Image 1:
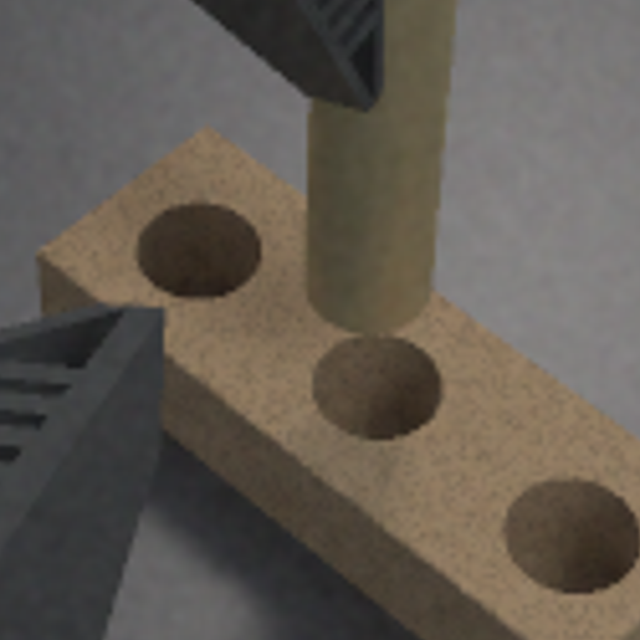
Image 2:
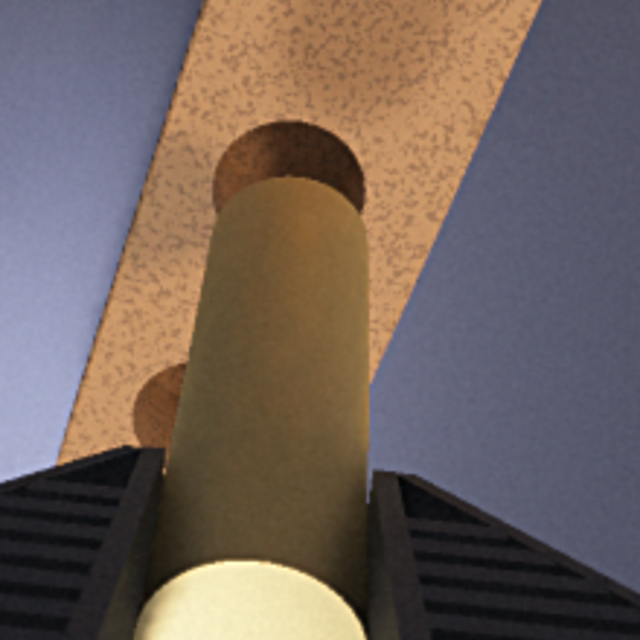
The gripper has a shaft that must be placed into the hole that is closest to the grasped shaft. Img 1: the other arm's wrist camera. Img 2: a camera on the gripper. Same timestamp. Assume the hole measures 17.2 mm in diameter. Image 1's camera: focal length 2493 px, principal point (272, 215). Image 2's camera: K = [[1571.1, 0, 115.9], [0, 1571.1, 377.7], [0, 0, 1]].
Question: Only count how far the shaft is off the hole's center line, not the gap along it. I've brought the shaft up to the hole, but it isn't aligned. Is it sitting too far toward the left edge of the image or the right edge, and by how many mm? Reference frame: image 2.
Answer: The right edge, 0.7 mm

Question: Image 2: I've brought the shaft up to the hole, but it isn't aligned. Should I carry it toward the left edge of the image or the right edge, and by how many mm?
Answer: The left edge, 0.7 mm

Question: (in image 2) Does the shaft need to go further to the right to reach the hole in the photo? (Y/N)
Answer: N

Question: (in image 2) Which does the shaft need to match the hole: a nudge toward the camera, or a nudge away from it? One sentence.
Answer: It needs a nudge away from the camera.

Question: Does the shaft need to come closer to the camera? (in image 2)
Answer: No.

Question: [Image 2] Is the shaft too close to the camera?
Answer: Yes.
